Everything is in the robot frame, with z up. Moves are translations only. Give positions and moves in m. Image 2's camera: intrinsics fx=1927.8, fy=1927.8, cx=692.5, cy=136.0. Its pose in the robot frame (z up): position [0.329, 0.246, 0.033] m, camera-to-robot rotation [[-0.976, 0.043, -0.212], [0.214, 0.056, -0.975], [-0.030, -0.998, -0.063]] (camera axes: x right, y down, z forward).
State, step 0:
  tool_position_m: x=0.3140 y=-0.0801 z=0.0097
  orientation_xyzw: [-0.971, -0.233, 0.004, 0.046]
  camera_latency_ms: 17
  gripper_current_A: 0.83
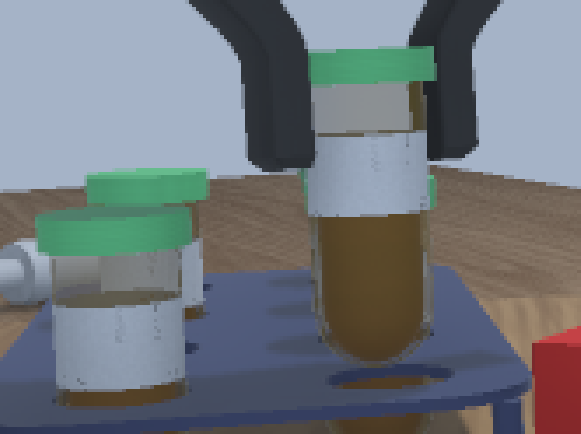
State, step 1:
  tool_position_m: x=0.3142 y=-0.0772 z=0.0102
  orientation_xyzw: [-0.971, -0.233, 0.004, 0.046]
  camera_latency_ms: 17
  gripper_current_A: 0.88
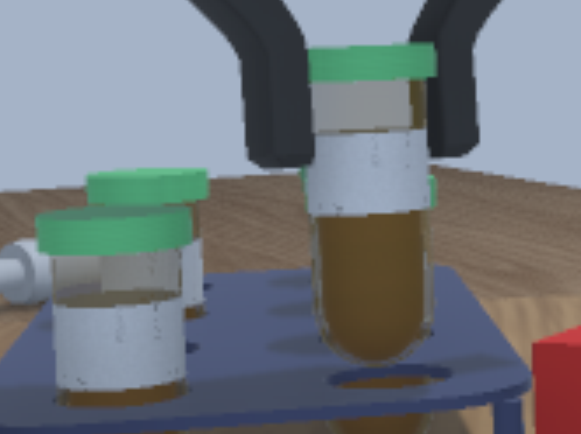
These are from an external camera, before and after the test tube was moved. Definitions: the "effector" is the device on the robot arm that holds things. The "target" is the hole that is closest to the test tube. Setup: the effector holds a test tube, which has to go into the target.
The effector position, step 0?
x=0.3140 y=-0.0801 z=0.0097
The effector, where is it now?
x=0.3142 y=-0.0772 z=0.0102
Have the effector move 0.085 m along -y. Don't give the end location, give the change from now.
x=0.0000 y=-0.0850 z=0.0000
